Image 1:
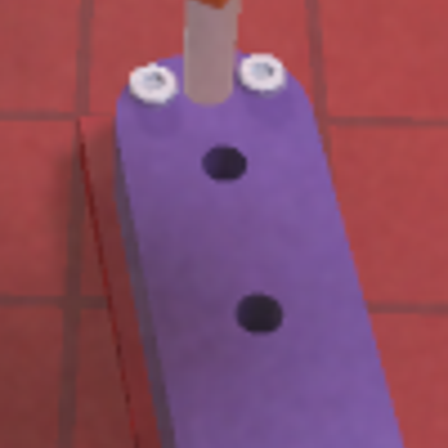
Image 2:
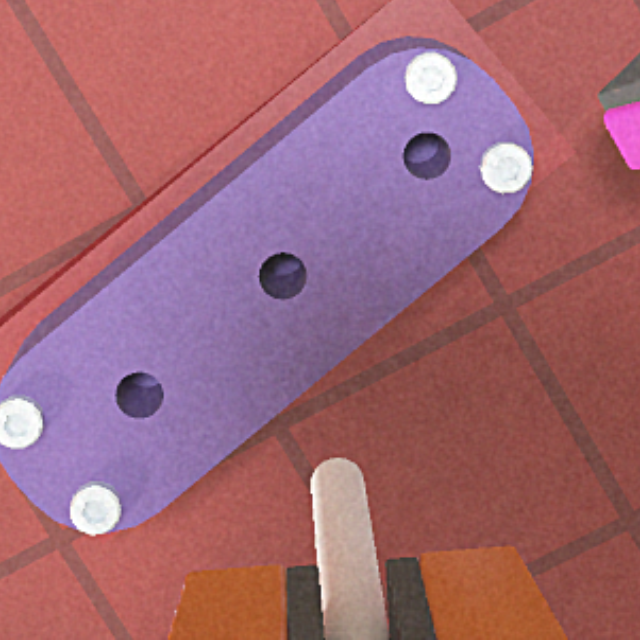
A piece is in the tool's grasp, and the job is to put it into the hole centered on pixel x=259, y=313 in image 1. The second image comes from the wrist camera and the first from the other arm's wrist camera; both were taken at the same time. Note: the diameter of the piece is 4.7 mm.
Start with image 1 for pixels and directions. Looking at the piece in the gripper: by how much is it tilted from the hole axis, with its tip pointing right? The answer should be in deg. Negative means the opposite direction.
2.0
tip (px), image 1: [207, 86]
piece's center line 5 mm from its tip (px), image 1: [209, 48]
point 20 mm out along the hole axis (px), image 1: [279, 208]
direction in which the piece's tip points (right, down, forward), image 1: [0.00, 0.49, 0.87]
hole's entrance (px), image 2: [282, 276]
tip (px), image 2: [337, 483]
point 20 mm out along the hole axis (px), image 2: [285, 332]
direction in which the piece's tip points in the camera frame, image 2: [-0.04, -0.11, 0.99]
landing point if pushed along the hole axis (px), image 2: [319, 338]
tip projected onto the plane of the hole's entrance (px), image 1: [183, 311]
